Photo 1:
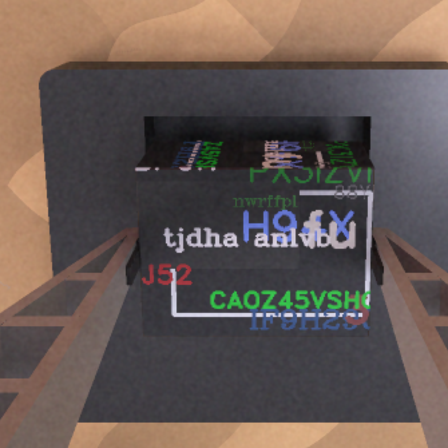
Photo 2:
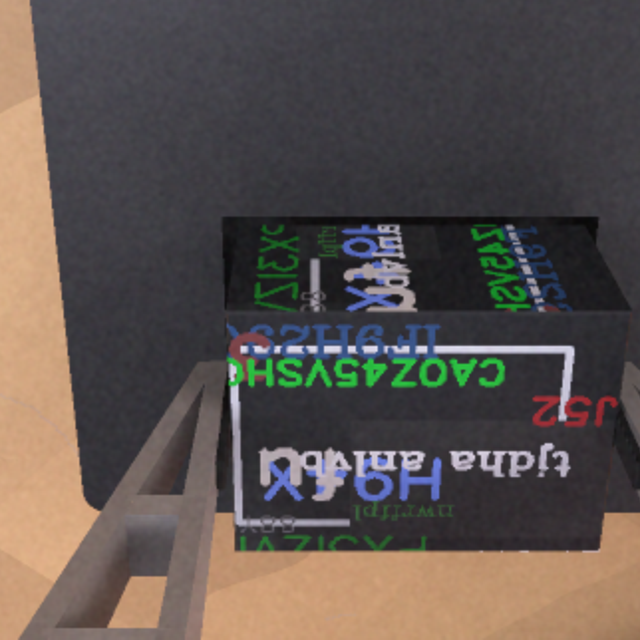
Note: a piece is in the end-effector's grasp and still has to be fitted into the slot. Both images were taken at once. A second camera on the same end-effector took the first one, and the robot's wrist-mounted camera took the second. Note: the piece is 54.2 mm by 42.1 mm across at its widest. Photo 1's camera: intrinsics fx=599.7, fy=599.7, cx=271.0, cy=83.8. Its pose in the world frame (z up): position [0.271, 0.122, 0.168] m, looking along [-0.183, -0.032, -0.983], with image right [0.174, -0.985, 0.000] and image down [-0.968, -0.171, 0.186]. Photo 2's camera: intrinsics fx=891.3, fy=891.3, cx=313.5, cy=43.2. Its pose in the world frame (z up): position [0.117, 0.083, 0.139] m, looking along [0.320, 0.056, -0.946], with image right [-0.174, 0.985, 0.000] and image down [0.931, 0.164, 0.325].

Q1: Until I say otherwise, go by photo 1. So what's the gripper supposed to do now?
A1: Move the piece 2.9 mm closer to the camera. Then guide it straight in.
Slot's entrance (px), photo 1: x=257, y=202
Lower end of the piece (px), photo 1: x=257, y=215
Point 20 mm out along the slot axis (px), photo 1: x=256, y=234
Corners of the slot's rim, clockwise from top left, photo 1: x=143, y=116, x=371, y=116, x=365, y=283, x=150, y=283
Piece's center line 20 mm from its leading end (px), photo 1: x=255, y=249
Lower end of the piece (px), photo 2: x=407, y=336
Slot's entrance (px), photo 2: x=405, y=343
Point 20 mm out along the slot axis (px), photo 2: x=418, y=430
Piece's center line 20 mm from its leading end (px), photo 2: x=420, y=424
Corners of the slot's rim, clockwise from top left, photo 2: x=221, y=216, x=599, y=216, x=570, y=456, x=230, y=456
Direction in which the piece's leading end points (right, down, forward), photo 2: [0.00, -0.33, 0.95]
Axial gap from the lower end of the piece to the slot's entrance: 2.1 mm
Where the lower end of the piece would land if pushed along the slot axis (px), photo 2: x=405, y=328
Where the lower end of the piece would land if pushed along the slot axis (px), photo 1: x=257, y=212

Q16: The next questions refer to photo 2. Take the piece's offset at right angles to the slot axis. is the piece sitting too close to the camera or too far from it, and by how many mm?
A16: too close to the camera, 2.9 mm

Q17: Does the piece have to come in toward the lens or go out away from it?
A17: out
